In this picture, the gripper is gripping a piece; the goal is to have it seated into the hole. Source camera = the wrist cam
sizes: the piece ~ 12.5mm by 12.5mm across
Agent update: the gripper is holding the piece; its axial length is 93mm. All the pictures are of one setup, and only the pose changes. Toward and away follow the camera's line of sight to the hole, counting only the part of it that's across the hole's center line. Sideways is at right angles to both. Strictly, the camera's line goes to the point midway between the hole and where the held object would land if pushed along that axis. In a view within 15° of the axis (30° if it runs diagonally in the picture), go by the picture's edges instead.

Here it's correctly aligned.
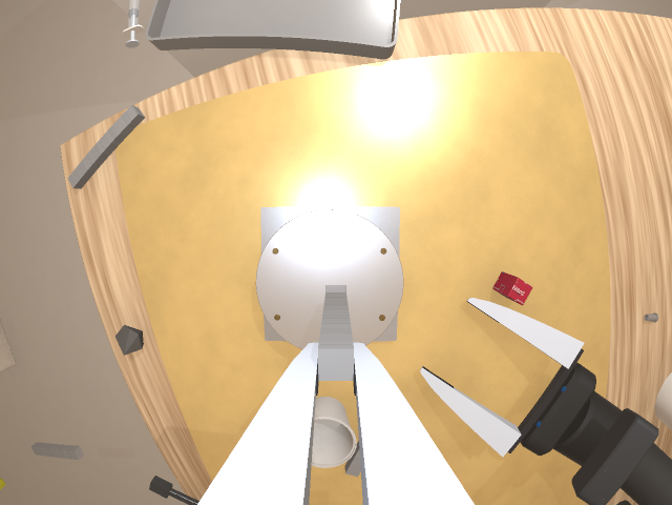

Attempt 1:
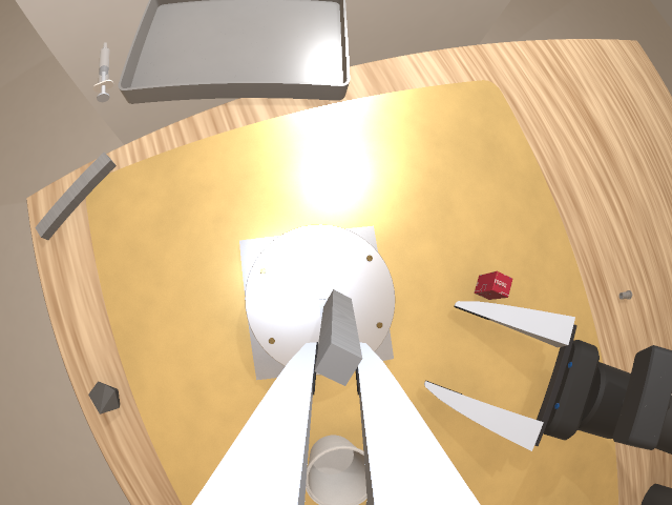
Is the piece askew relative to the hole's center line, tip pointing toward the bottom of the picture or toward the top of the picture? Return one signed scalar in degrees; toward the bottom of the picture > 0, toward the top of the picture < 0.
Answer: -16.2

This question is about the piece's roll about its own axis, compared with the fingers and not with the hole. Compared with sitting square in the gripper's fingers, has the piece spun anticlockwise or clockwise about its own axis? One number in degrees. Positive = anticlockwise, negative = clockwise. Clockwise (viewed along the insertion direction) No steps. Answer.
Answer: -28.5

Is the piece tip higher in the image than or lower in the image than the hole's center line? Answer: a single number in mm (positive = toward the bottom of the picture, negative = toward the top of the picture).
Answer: -3

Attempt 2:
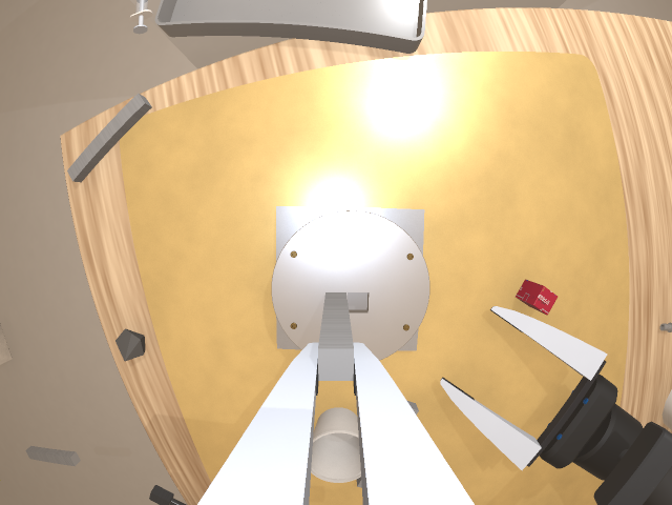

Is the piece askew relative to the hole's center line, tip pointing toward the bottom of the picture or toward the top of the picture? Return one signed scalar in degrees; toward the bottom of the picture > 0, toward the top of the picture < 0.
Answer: 0.0

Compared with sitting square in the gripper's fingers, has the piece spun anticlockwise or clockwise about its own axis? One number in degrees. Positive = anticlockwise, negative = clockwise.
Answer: 0.0

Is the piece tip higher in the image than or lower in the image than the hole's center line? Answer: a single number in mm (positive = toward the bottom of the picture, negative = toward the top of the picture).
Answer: -1

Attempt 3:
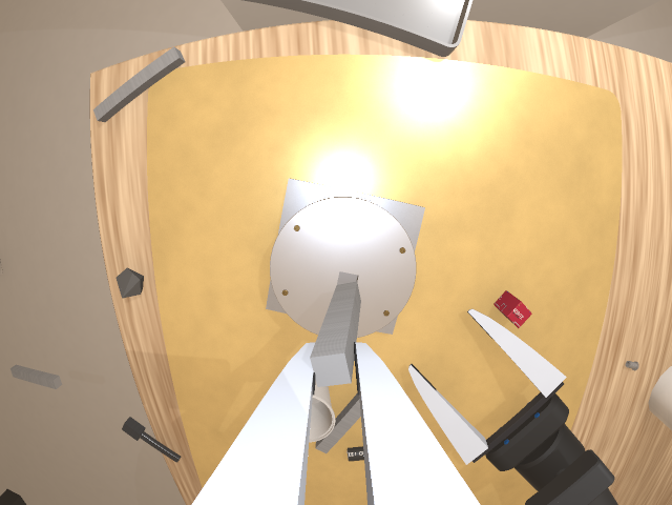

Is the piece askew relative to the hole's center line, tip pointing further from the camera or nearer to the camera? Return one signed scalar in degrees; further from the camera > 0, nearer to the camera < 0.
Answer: 0.9

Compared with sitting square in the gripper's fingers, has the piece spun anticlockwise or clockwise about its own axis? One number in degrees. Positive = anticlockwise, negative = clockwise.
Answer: 11.8

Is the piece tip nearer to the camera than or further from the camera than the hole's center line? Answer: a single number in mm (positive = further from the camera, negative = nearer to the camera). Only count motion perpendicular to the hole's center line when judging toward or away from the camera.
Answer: -1

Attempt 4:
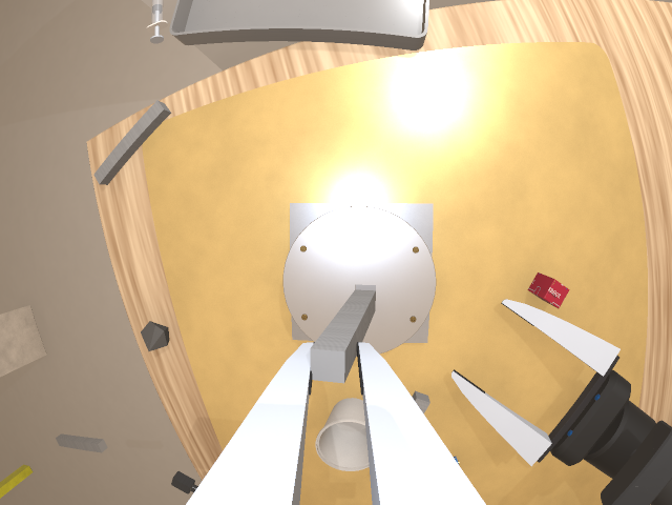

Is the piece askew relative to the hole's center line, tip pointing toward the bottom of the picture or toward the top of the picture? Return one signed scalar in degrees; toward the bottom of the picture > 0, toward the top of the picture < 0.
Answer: -0.9

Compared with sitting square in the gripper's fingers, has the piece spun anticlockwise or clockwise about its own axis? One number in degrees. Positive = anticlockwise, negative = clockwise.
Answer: 0.2

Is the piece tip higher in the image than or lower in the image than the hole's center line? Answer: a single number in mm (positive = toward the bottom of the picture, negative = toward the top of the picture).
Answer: 0

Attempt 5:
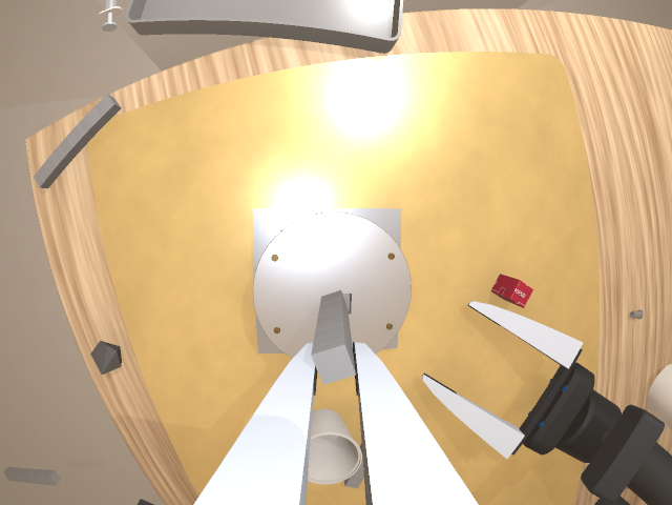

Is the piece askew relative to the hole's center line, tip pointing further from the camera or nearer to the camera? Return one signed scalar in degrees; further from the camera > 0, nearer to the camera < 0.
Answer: 3.1

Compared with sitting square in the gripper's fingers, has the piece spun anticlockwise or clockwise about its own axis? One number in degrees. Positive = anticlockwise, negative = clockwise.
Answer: 18.8

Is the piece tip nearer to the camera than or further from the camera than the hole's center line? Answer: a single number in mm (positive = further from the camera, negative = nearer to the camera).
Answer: -3

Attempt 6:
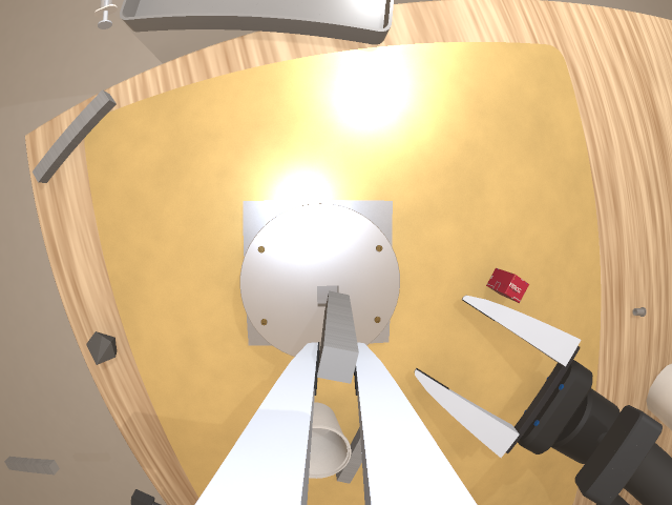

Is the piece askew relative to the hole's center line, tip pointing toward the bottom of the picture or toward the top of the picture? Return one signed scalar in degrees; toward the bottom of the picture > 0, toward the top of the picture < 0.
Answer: 1.0

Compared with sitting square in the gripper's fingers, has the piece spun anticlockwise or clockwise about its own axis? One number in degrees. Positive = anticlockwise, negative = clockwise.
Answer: -12.1

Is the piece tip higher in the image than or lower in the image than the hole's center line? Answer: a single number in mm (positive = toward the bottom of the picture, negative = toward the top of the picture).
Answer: 3

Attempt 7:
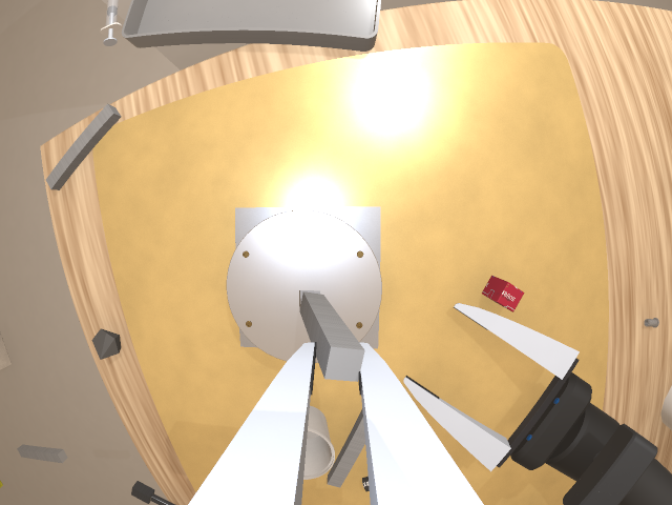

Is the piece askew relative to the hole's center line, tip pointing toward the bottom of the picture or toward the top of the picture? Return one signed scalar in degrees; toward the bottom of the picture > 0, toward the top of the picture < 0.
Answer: -0.1

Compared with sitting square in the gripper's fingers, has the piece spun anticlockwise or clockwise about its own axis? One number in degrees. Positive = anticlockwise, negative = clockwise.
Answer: -10.8

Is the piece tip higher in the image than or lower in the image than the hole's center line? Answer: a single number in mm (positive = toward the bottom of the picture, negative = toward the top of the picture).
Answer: -1
